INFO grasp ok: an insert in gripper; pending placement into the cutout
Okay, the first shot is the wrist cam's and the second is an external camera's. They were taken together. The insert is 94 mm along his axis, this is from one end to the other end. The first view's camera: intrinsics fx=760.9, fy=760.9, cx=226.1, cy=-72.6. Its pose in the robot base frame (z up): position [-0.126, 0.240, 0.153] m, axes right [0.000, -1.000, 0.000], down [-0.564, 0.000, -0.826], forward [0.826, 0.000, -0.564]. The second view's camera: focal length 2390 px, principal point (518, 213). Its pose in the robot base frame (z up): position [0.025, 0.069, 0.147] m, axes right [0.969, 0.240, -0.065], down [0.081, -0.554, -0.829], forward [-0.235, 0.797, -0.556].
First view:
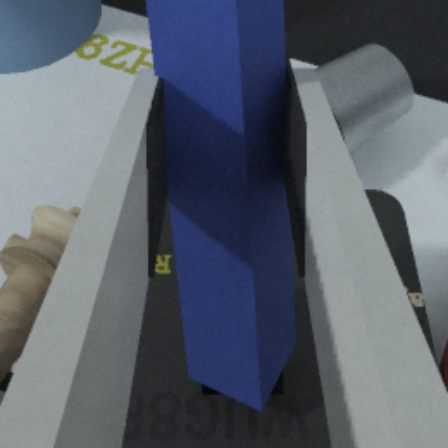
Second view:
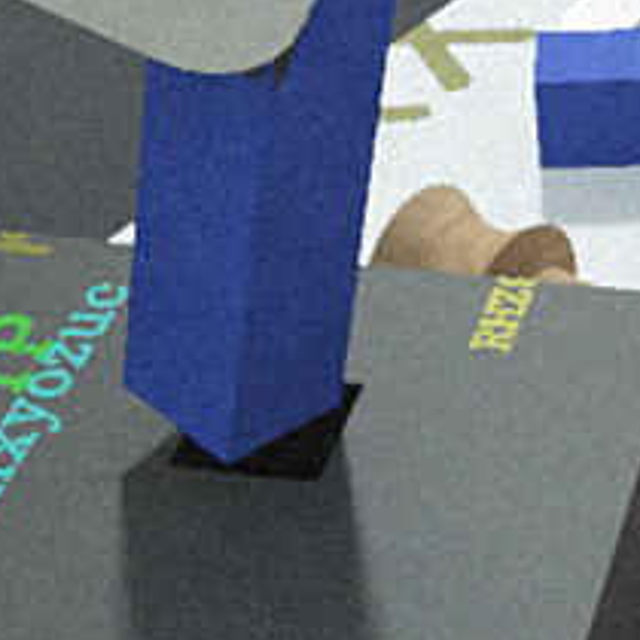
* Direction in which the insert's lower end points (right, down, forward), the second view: [-0.15, 0.83, 0.54]

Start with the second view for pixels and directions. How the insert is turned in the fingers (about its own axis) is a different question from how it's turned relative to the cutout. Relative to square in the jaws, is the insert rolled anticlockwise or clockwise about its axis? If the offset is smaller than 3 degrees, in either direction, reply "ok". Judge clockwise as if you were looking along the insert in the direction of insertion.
Clockwise
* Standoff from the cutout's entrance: 3.4 mm

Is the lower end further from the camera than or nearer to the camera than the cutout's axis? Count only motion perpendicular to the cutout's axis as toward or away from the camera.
Further

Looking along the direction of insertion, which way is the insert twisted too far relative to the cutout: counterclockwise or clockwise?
clockwise

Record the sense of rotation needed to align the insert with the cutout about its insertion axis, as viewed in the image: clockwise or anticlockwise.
anticlockwise
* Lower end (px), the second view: (232, 394)
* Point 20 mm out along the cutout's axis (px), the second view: (240, 254)
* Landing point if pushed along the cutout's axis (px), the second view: (236, 421)
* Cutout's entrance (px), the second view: (267, 424)
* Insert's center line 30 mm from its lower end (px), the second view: (260, 131)
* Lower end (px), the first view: (243, 360)
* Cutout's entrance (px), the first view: (242, 352)
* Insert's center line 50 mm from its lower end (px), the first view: (227, 141)
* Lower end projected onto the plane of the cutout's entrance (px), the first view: (242, 369)

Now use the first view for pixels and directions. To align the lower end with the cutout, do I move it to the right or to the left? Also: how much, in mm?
Left, 0.3 mm

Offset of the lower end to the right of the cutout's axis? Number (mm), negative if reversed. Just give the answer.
0.3

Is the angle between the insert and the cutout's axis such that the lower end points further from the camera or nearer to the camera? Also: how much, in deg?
Nearer, 11.7 degrees

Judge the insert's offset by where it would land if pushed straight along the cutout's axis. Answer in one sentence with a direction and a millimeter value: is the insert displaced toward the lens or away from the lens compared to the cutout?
It is displaced 3.1 mm toward the lens.

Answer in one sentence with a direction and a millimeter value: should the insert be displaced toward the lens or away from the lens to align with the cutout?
It should be displaced 3.1 mm away from the lens.
